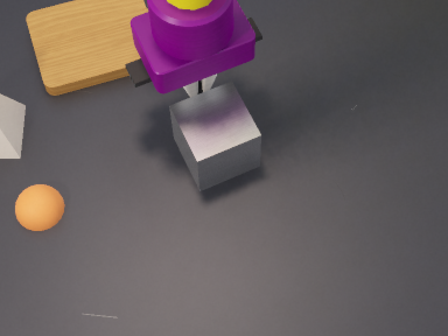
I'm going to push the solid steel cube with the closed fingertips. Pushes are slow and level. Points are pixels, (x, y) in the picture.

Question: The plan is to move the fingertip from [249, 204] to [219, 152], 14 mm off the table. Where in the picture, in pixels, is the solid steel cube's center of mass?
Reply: [215, 136]

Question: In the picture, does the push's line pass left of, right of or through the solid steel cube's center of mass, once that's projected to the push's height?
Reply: Through it

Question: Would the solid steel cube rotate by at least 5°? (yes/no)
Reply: no
